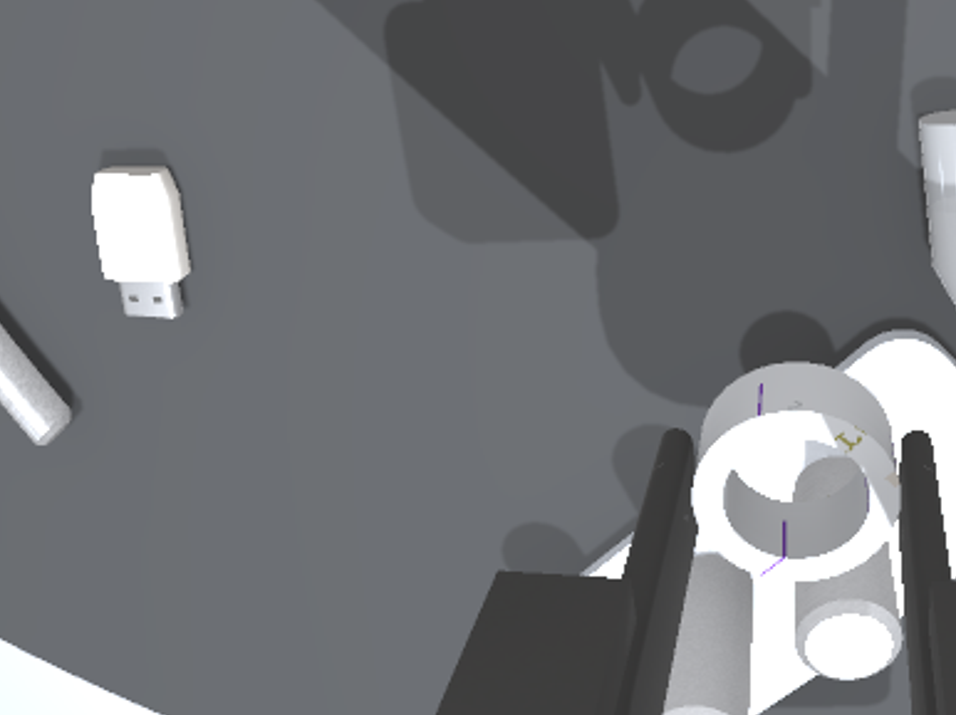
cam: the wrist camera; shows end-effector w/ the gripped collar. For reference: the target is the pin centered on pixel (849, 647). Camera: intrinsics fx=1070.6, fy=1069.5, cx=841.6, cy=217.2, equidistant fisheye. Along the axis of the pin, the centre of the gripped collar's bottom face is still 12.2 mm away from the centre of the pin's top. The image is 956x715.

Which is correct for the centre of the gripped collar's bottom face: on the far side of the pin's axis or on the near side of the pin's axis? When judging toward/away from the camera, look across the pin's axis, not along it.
near side

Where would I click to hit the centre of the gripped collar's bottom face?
(796,446)

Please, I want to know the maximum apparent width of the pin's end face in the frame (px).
87

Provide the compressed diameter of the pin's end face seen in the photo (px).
64

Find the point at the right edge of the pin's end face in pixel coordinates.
(892,644)

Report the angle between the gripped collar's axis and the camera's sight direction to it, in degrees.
31.8

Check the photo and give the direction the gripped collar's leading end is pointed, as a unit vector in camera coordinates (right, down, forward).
[-0.03, -0.33, 0.94]

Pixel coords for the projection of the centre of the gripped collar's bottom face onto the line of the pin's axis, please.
(852,691)

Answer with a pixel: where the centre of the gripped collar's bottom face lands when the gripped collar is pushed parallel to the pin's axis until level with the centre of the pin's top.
(796,408)

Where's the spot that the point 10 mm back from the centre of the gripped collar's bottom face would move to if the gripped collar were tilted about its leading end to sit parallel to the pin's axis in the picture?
(797,480)
